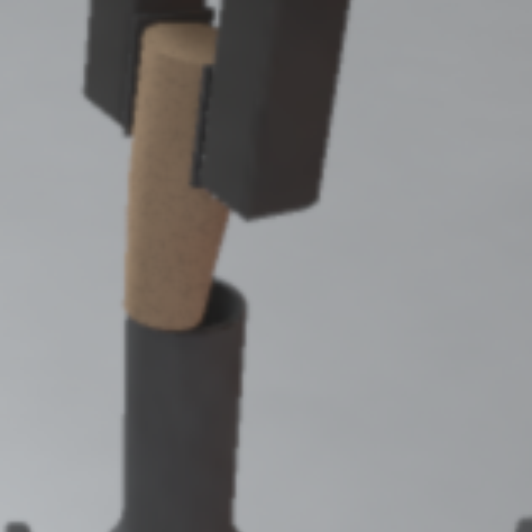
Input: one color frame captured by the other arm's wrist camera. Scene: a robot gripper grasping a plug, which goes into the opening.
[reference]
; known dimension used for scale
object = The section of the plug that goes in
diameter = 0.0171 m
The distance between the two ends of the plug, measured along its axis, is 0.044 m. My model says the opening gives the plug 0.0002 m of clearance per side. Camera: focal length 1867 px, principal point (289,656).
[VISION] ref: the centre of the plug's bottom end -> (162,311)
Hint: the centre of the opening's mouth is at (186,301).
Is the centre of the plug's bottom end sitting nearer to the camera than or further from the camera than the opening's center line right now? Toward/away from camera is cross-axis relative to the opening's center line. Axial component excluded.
nearer

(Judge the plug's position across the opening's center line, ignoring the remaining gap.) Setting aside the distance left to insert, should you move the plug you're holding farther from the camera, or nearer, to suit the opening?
Farther

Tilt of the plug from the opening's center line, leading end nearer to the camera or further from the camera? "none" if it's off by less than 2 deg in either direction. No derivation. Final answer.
nearer
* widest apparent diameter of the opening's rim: 103 px
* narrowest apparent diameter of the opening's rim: 53 px
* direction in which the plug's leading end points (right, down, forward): [-0.18, 0.79, 0.58]
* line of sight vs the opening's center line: 60 deg
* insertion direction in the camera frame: [-0.07, 0.75, 0.65]
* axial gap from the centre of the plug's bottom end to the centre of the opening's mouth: 3.8 mm
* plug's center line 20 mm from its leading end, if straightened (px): (166,199)
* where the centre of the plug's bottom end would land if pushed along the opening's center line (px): (161,331)
